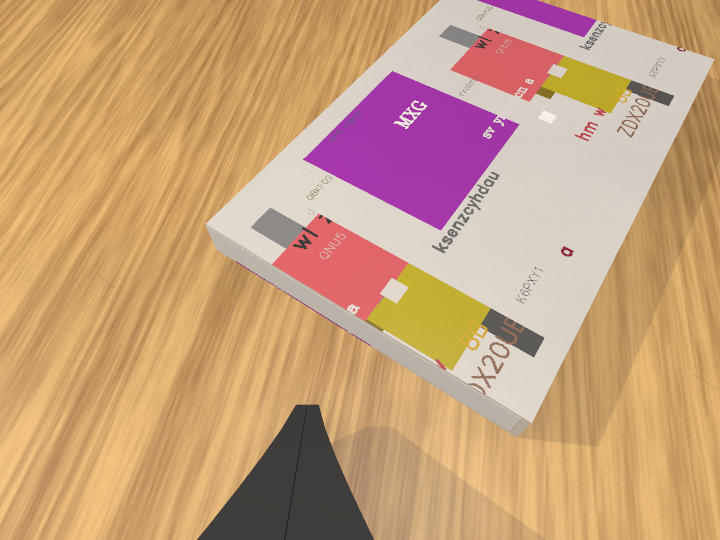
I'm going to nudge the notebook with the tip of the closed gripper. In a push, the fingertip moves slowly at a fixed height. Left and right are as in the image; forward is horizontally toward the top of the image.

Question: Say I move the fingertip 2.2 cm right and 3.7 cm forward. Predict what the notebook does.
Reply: It slides along with almost no turn.

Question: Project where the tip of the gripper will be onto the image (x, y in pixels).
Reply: [404, 273]

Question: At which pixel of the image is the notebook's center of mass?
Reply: [484, 147]

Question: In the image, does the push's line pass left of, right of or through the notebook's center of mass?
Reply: Through it
